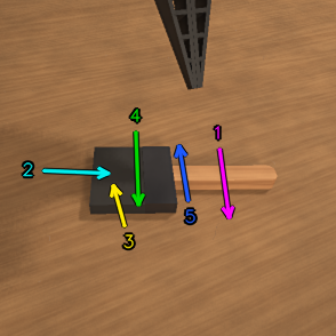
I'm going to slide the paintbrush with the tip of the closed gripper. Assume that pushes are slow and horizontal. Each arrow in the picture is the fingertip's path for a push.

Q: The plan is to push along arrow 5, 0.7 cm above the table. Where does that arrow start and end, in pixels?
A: From (188, 200) to (179, 146)

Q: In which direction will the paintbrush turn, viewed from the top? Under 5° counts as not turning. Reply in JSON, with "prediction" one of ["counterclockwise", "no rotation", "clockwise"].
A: {"prediction": "counterclockwise"}
